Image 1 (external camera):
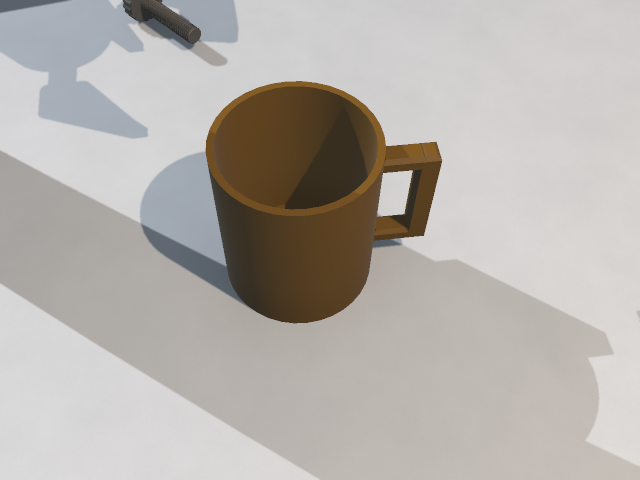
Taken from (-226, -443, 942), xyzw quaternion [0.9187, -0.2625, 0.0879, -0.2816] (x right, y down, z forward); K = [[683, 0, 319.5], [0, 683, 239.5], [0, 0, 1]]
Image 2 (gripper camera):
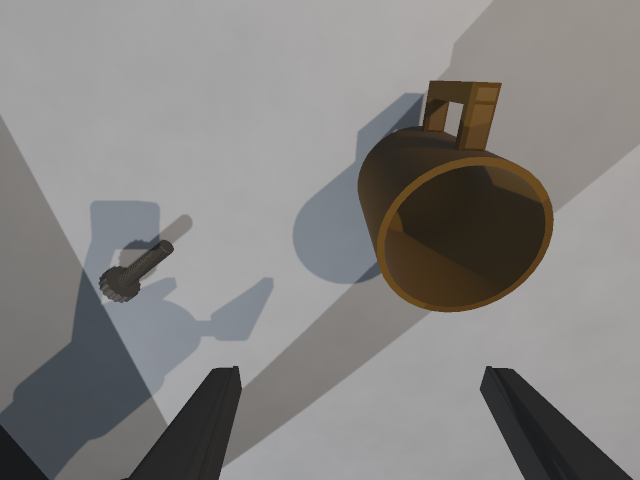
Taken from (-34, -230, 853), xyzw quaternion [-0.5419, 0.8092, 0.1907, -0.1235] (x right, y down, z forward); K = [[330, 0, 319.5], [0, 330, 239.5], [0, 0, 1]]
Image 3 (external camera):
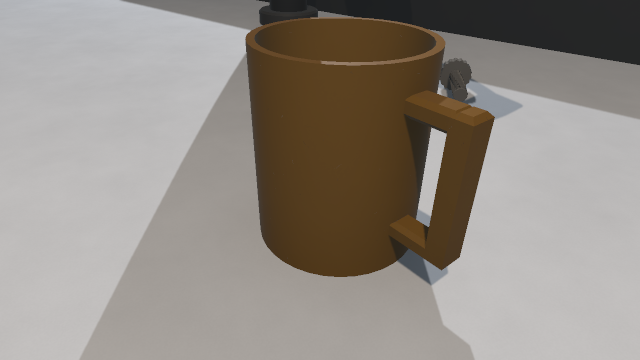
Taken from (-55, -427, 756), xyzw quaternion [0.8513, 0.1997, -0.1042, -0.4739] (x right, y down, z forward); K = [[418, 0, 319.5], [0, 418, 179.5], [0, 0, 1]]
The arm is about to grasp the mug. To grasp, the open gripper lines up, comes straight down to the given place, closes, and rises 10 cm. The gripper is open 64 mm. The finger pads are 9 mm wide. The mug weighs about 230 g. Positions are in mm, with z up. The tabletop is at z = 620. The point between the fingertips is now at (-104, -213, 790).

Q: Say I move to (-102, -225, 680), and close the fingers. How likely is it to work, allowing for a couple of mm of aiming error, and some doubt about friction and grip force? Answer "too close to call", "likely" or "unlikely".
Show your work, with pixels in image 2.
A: Open fingertips: (302, 207) and (417, 206)
Their height above the table: 60 mm
Way in: clear.
The fingers overlap it by 36 mm from their tips.
Width at the pads: 4 mm
Once gripped, the pads press on it head-on.
Weight: about 230 g
Center of mass: (431, 193), 38 mm horizontally from the middle of where it's gripped
The pads can hold that.
Answer: likely
